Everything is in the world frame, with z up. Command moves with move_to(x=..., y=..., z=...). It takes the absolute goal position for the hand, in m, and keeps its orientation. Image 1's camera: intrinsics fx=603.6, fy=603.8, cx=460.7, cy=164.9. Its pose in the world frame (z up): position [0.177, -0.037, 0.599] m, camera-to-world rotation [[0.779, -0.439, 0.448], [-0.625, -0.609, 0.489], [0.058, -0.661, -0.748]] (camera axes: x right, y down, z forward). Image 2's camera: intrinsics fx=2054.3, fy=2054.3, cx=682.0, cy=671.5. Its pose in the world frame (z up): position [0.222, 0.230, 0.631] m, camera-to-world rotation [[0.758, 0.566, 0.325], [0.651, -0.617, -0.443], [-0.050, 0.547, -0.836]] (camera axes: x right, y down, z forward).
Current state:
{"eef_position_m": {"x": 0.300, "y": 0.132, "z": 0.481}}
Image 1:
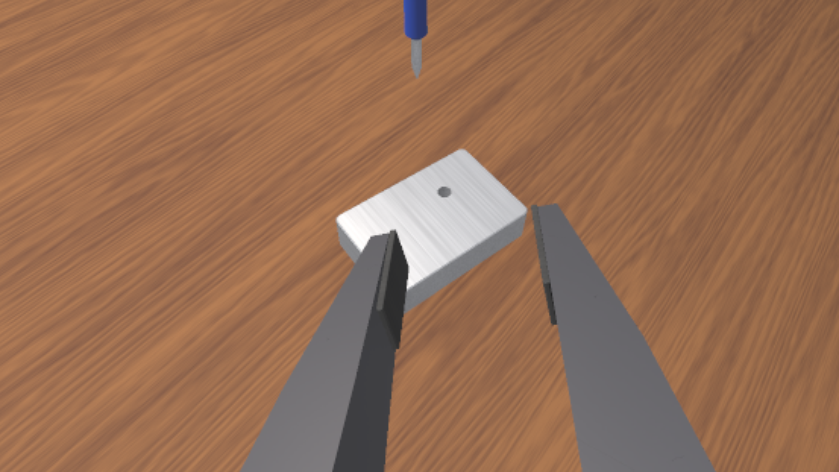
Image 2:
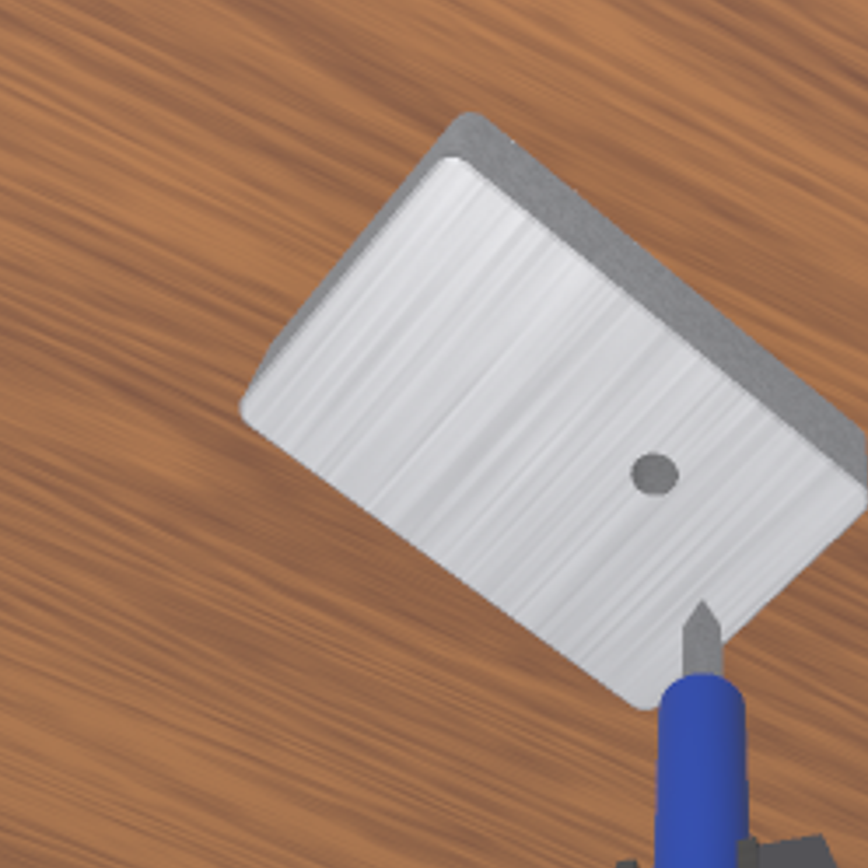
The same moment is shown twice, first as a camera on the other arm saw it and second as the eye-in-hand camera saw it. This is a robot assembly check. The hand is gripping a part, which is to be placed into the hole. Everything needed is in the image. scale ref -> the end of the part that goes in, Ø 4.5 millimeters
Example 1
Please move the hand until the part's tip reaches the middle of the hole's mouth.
move_to(x=0.304, y=0.113, z=0.417)
